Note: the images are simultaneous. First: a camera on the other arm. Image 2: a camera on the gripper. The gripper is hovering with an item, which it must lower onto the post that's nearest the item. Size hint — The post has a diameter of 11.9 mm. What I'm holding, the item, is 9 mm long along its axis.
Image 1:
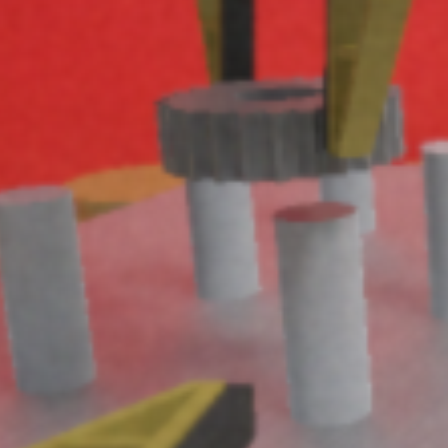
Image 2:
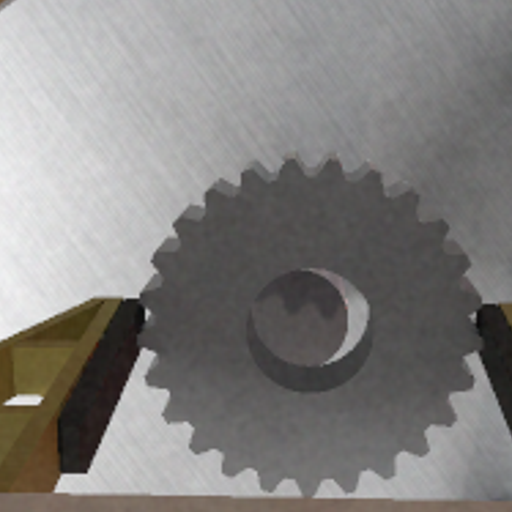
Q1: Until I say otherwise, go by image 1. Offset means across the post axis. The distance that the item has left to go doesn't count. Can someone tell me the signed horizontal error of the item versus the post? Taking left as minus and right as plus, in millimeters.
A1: -4 mm
